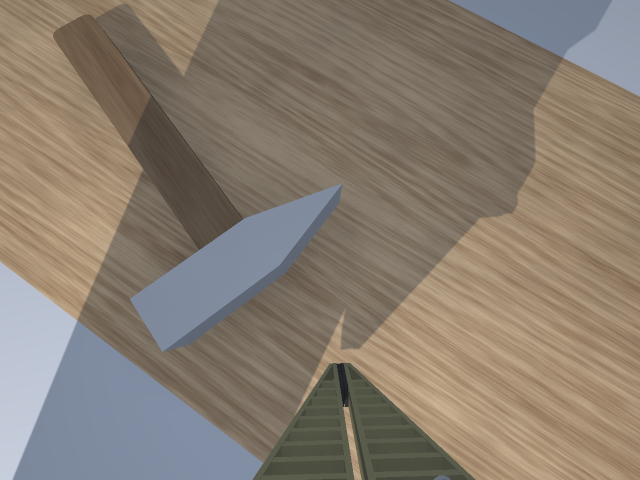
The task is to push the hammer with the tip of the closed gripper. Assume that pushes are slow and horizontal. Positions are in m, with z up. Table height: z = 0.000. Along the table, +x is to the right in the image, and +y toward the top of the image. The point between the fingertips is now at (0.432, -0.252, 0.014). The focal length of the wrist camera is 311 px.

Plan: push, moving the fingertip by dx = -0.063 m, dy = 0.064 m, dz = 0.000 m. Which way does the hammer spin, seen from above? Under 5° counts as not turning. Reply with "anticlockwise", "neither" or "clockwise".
neither

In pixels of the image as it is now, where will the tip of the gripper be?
(224, 248)

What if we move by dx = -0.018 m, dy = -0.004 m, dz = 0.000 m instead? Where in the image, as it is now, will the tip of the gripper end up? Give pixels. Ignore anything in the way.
(304, 381)
